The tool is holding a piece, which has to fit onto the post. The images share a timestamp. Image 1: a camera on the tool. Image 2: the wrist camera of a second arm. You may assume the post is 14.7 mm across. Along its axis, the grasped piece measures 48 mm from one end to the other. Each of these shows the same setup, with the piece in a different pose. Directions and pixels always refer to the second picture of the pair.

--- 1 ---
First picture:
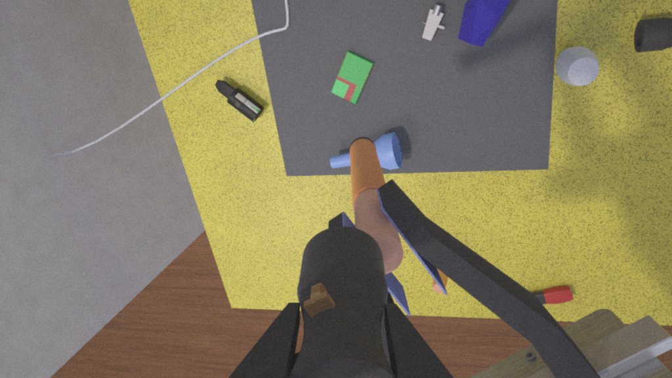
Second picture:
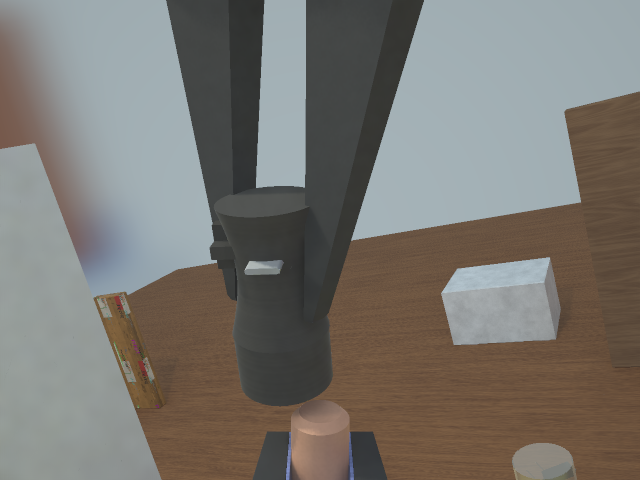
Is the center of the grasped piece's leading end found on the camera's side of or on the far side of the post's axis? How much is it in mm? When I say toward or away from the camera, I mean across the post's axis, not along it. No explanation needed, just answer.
8 mm to the far side

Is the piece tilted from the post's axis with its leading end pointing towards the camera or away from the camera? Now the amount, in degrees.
6° away

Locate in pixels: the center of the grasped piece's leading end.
[287, 377]

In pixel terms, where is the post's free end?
[320, 411]

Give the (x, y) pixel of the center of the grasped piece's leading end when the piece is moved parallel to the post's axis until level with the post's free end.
[287, 394]

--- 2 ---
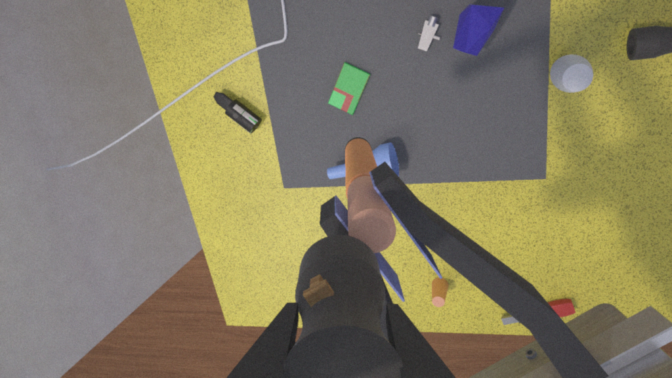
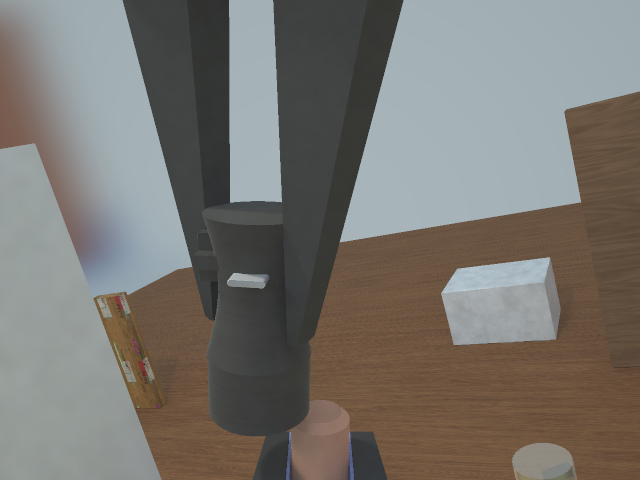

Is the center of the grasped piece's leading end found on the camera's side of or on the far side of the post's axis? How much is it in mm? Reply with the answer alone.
2 mm to the camera's side

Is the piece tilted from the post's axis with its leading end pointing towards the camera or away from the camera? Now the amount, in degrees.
1° away

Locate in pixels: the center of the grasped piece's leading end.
[259, 407]

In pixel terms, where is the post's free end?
[320, 411]

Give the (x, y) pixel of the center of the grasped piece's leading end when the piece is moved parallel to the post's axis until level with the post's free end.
[260, 418]

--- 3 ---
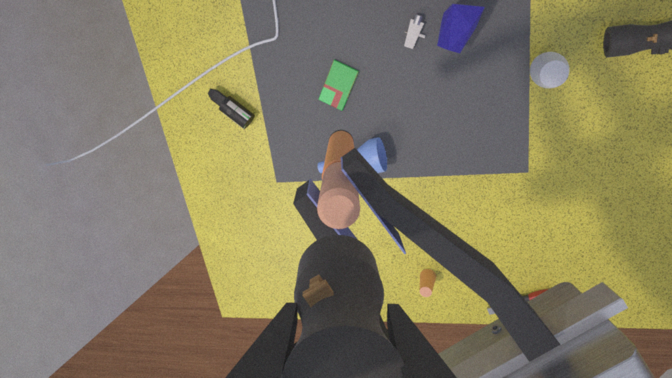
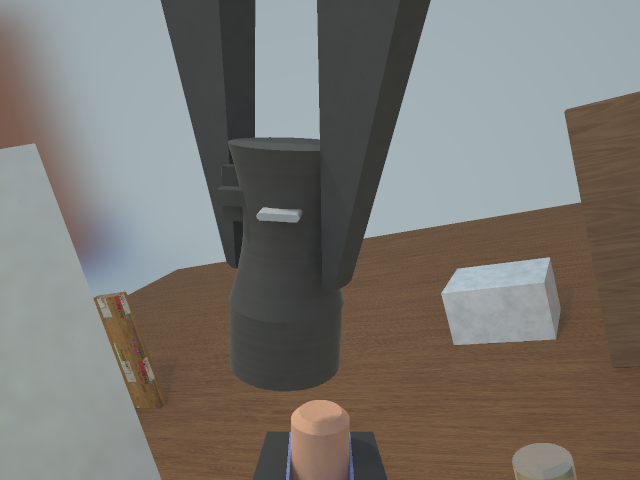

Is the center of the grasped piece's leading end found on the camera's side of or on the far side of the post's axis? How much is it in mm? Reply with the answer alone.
11 mm to the camera's side

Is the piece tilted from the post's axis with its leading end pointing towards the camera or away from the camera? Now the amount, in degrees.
1° away

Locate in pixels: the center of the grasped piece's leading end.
[285, 363]

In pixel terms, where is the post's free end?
[320, 411]

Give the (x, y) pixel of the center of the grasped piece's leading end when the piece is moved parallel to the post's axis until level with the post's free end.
[285, 436]

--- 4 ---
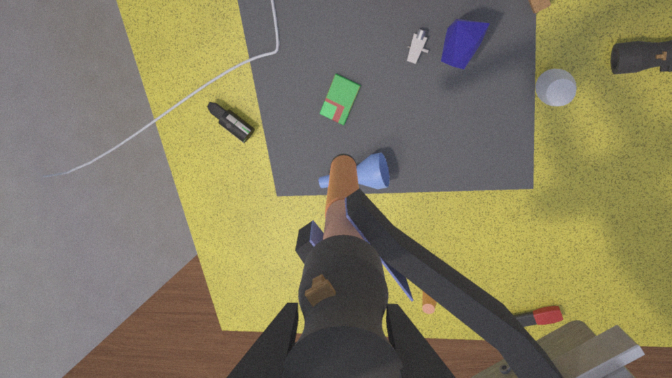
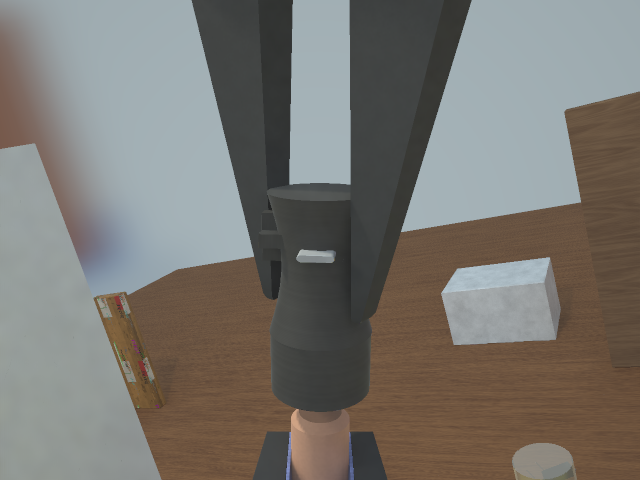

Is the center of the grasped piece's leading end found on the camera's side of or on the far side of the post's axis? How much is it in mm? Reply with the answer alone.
0 mm

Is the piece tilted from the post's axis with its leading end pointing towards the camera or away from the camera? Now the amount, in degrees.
0°

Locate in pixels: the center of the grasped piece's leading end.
[320, 385]

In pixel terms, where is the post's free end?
[320, 411]

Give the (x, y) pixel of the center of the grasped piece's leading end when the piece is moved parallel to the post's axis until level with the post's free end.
[320, 411]

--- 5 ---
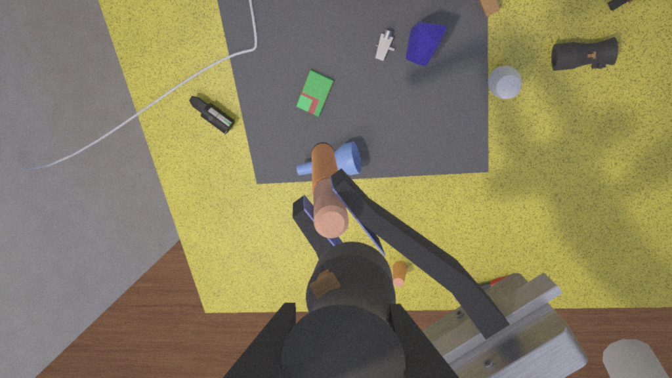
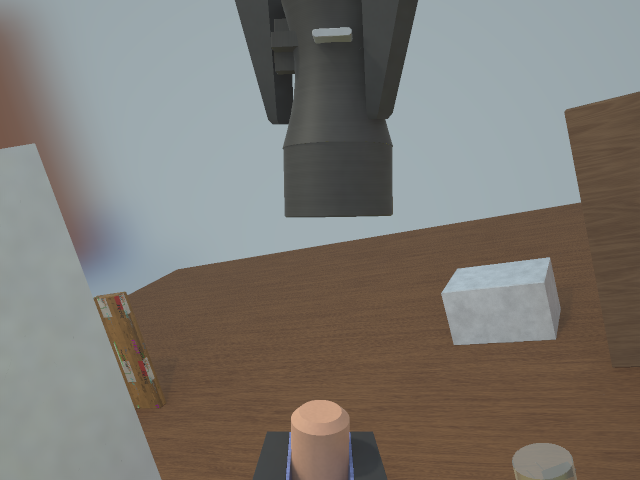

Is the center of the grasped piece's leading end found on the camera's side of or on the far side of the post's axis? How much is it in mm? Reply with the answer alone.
2 mm to the camera's side

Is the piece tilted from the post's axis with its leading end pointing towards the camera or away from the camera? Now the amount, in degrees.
11° towards

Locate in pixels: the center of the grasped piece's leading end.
[338, 216]

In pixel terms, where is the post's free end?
[320, 411]

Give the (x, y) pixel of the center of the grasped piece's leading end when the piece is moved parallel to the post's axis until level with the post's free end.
[335, 415]
